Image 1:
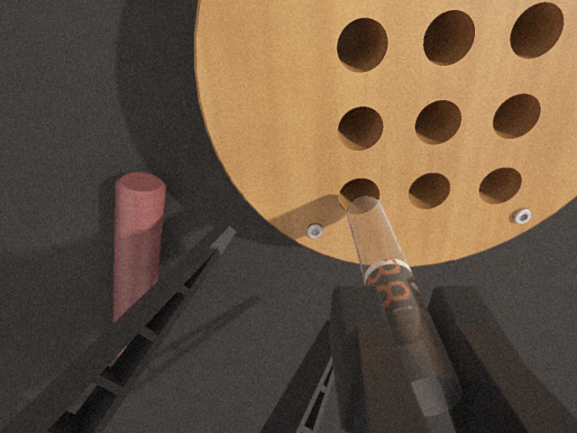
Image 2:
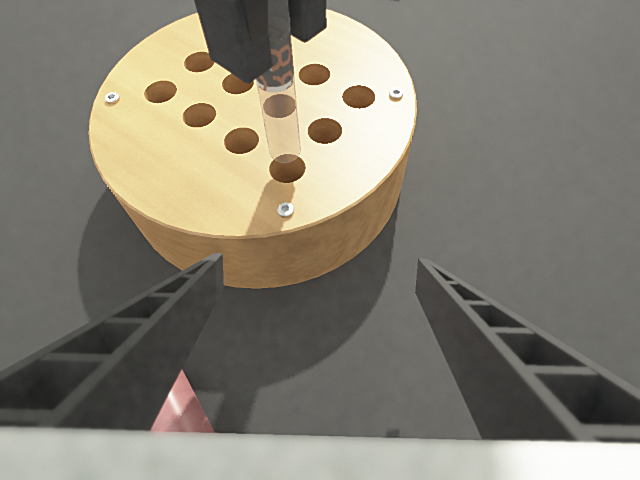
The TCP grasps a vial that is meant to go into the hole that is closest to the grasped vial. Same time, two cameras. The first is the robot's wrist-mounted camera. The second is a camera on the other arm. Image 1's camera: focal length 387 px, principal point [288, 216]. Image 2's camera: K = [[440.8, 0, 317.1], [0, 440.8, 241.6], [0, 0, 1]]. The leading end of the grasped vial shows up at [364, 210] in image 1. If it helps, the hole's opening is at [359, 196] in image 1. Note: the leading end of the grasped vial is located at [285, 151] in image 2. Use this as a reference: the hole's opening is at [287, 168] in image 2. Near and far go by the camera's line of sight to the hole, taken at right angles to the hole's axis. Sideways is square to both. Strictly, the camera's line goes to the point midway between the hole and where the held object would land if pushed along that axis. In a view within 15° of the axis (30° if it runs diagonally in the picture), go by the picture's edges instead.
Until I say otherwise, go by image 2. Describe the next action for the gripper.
It's lined up and straight, so guide it straight in.
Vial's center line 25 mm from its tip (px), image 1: [383, 266]
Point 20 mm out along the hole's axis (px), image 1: [372, 233]
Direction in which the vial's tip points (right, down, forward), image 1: [-0.01, -0.52, 0.85]
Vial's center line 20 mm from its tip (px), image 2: [278, 104]
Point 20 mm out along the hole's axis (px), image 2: [281, 125]
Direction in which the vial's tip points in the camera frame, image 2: [0.03, 0.49, 0.87]
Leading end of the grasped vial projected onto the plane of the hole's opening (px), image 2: [287, 168]
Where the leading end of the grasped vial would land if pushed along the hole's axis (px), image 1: [359, 196]
